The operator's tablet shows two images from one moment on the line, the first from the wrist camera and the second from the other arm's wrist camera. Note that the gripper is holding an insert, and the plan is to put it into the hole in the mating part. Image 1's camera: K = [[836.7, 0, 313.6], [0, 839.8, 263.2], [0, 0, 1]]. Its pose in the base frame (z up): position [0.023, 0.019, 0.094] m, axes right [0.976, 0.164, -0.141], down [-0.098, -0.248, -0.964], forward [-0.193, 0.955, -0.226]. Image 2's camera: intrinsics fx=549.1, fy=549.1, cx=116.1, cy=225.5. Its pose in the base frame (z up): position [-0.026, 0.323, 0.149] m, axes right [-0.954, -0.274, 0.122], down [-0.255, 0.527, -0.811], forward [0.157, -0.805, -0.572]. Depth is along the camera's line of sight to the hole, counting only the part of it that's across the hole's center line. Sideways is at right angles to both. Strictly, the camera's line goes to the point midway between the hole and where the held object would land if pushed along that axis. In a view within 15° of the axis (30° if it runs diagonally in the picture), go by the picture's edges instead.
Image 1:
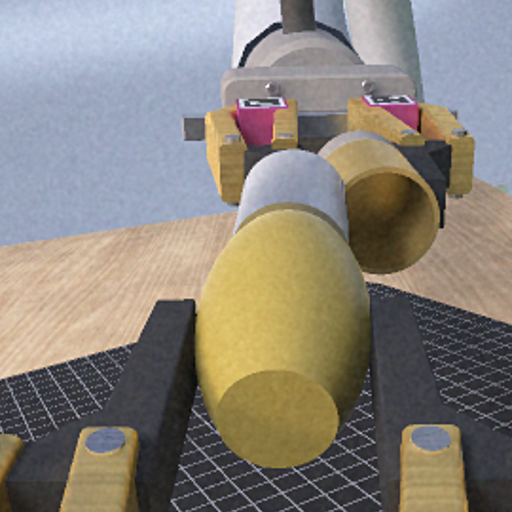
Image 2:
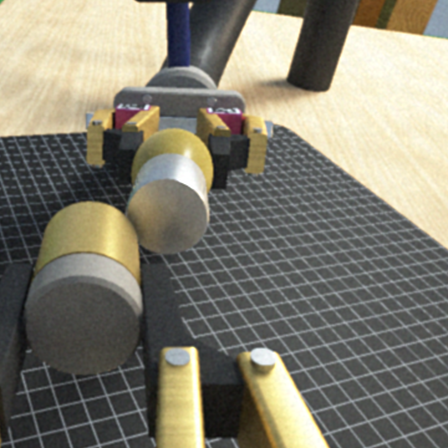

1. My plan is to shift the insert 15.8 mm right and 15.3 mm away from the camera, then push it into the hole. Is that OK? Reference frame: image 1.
Not yet. Tilt the insert's back end 9.0 deg right and 2.9 deg towards the camera, pivoting on its tip. Then make that move, and push it straight in.
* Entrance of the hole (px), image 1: [384, 222]
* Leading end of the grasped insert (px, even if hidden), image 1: [294, 196]
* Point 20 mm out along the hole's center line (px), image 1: [402, 252]
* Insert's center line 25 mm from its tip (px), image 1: [290, 247]
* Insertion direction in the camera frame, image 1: [-0.11, -0.36, 0.92]
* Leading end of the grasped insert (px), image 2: [166, 217]
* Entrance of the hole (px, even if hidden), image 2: [90, 245]
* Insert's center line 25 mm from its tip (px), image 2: [169, 191]
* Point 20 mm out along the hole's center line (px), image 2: [93, 214]
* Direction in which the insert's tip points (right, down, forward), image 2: [-0.12, 0.34, -0.93]
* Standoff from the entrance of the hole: 2.1 mm
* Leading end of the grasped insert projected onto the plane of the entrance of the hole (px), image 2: [167, 220]
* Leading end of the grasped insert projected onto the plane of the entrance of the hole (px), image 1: [293, 193]
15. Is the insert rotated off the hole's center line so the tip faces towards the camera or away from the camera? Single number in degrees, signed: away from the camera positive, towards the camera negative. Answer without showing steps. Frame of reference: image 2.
-6.7
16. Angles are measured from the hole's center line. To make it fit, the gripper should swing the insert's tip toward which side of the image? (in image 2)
Right
